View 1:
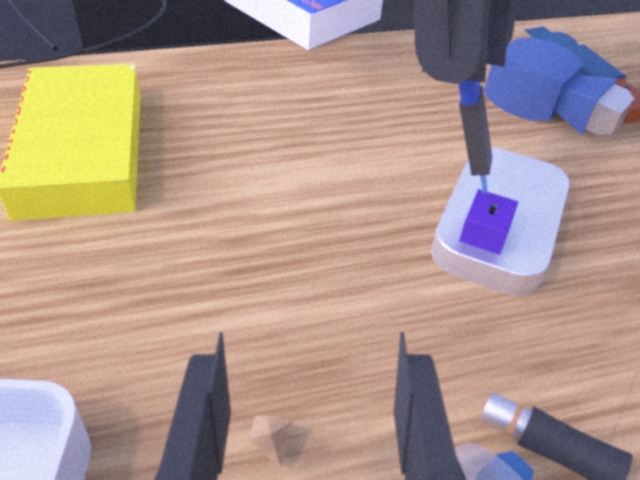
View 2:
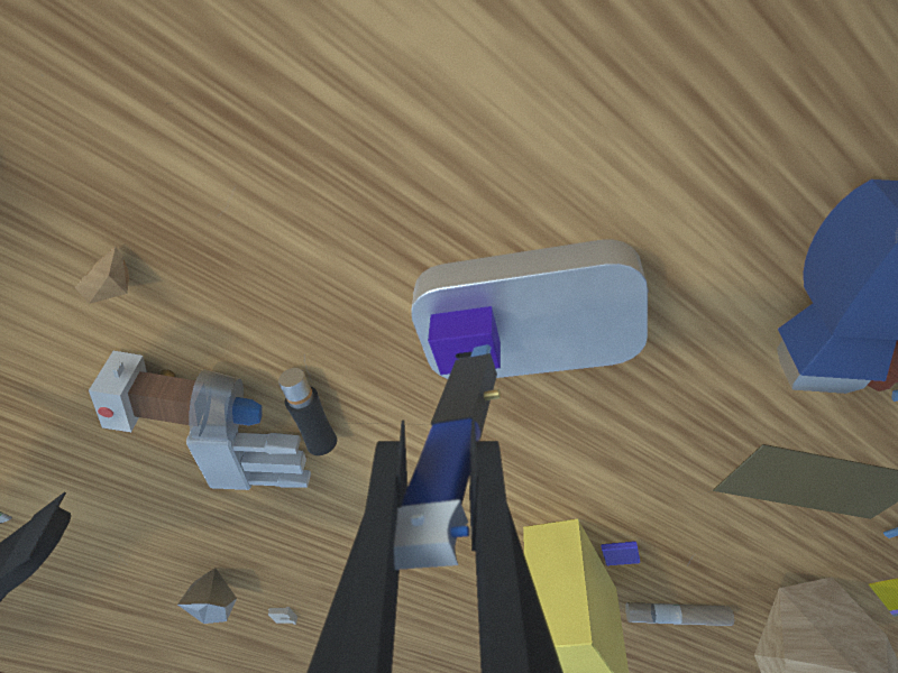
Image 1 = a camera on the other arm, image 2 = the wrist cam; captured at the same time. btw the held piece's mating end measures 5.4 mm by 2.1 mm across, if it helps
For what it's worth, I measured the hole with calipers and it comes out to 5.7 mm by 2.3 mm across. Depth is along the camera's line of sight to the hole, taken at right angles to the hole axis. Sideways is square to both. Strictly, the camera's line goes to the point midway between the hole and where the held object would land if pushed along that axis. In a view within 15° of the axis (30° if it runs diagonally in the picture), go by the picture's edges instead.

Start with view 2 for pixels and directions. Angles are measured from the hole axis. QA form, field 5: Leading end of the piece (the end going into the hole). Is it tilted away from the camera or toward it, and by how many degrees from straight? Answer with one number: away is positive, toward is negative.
18°
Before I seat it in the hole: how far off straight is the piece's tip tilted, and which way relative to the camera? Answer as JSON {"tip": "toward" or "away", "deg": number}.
{"tip": "away", "deg": 18}
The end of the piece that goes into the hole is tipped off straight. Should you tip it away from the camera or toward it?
toward
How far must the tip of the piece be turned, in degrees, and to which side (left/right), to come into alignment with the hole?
9 degrees, left
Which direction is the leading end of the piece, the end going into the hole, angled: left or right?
right
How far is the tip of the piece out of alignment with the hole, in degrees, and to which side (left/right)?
9 degrees, right
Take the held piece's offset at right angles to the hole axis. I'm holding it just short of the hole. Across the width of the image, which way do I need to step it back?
To the left.
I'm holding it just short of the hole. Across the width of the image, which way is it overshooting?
To the right.
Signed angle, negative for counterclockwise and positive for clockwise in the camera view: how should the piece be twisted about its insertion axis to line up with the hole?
7°
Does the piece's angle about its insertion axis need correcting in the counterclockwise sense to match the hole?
No.
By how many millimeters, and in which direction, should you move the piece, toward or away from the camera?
6.4 mm away from the camera
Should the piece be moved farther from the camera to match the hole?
Yes
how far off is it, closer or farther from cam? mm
closer, 6.4 mm
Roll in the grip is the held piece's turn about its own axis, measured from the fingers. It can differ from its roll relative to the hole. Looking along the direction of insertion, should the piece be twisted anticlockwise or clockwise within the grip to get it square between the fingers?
clockwise
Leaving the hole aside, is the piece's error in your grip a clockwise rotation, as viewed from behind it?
No
